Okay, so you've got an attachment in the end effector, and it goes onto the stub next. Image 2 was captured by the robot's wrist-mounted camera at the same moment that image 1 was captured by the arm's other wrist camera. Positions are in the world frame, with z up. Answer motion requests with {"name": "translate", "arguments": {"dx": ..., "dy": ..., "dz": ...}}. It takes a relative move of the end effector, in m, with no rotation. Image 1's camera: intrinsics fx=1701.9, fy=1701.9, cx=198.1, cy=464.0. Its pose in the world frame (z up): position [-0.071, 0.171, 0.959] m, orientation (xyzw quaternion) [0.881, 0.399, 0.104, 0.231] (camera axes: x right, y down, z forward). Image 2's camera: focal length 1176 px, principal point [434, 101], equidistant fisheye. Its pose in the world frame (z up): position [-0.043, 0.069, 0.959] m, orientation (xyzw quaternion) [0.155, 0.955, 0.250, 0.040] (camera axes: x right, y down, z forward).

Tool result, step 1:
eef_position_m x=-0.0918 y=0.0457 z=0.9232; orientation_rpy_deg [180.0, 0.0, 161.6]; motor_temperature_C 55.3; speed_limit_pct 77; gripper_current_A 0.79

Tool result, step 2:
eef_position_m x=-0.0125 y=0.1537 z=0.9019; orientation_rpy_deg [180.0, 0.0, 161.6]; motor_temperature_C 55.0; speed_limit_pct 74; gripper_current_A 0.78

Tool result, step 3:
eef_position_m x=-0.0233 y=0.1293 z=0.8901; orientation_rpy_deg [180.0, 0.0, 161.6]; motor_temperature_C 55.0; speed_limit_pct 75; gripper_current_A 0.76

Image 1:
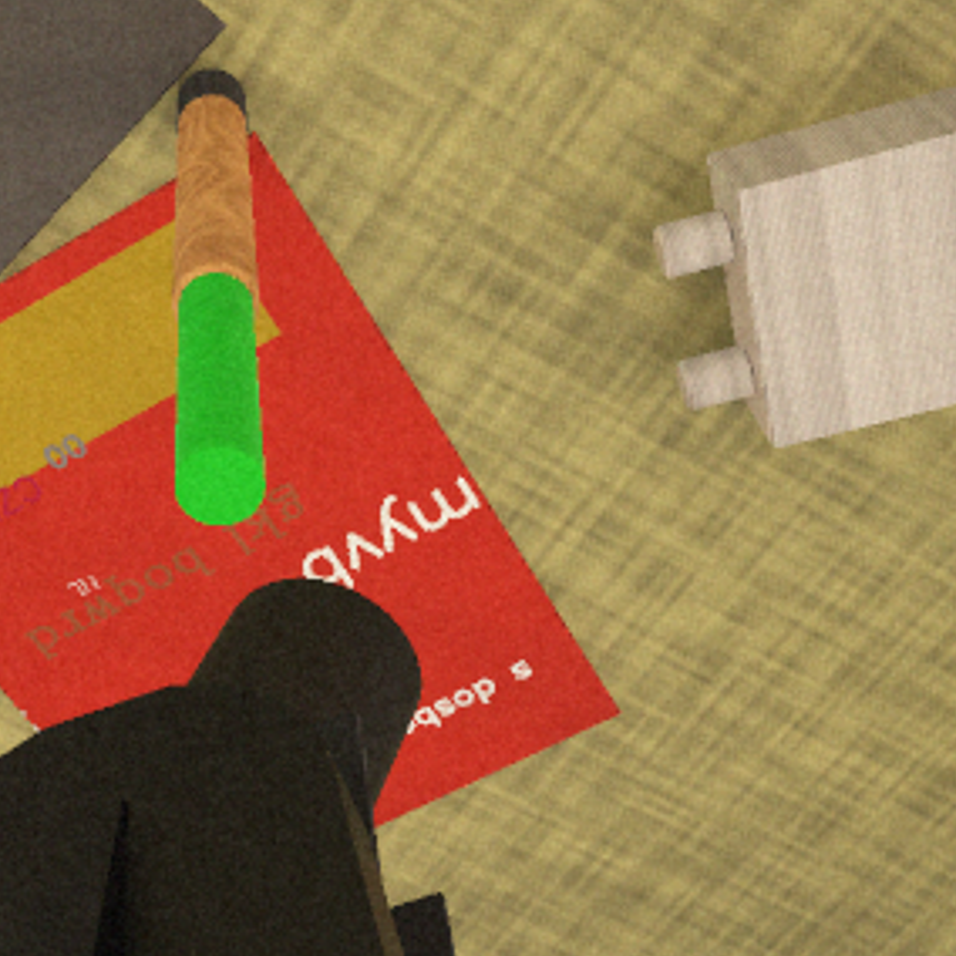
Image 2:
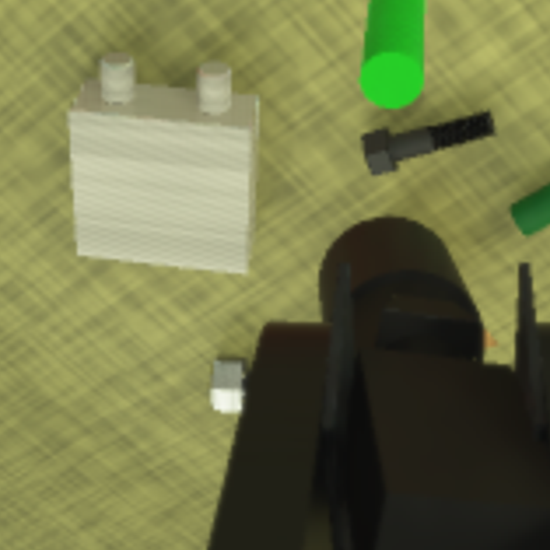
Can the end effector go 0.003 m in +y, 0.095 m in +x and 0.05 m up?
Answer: {"name": "translate", "arguments": {"dx": 0.0950, "dy": 0.0030, "dz": 0.0500}}
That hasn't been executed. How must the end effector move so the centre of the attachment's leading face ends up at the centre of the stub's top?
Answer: {"name": "translate", "arguments": {"dx": -0.0019, "dy": -0.0067, "dz": -0.0279}}
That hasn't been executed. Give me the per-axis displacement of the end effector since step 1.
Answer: x=0.0685 y=0.0836 z=-0.0331
